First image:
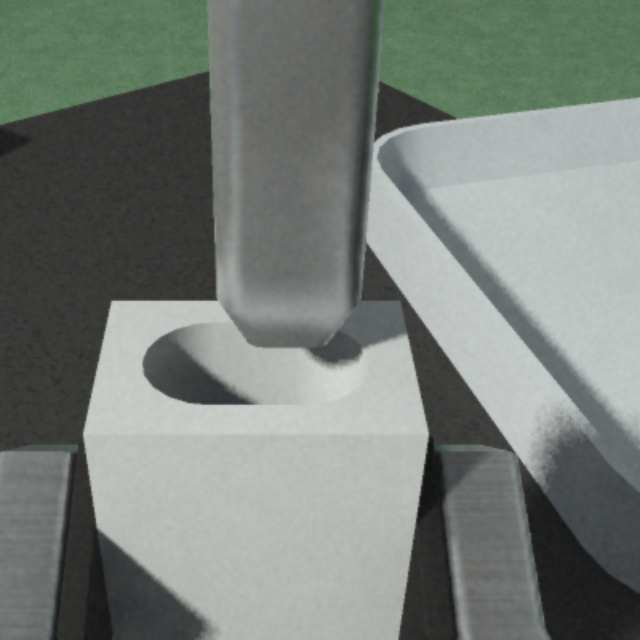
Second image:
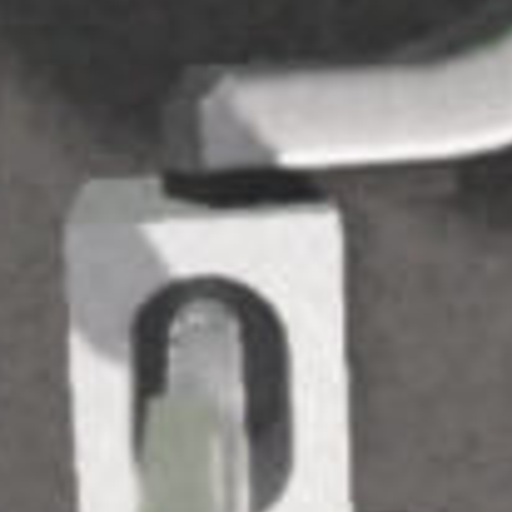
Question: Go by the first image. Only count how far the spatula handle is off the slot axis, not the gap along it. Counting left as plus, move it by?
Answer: 2.6 mm
